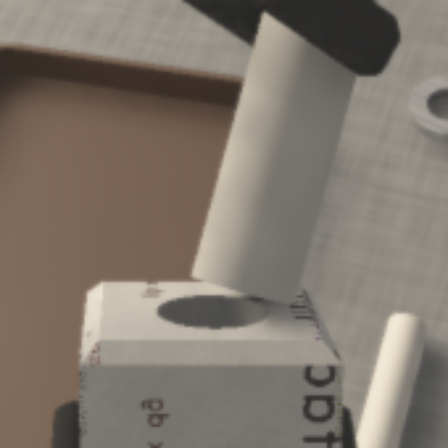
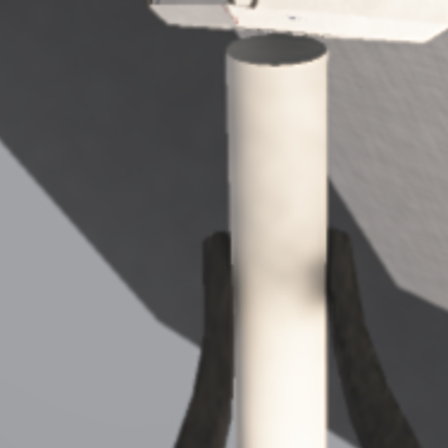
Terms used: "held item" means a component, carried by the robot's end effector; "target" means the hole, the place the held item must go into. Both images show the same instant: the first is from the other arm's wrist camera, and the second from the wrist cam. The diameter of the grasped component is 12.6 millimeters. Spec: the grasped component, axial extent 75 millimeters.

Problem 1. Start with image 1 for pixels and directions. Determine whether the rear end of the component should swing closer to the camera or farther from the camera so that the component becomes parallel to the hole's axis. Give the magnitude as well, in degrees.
13 deg closer
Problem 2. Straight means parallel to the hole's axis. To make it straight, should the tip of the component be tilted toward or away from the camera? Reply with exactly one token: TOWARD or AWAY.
AWAY
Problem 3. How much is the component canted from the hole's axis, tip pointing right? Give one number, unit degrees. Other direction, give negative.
-14
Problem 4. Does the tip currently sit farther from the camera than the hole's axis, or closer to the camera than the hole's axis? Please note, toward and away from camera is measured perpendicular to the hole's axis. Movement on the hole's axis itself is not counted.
Farther
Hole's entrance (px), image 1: (212, 311)
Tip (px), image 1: (242, 289)
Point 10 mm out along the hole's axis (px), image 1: (213, 228)
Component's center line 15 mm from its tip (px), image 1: (276, 167)
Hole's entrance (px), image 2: (279, 31)
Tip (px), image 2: (276, 49)
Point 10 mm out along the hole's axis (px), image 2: (272, 113)
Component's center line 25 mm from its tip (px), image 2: (278, 228)
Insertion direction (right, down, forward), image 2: [0.08, -1.00, -0.02]
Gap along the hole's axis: 2.2 mm
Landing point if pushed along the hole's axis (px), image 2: (277, 31)
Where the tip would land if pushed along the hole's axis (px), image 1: (242, 307)
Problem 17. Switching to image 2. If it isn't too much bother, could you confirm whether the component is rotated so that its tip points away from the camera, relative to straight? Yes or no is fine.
No
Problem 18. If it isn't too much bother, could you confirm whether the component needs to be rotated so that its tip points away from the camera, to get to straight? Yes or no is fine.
Yes
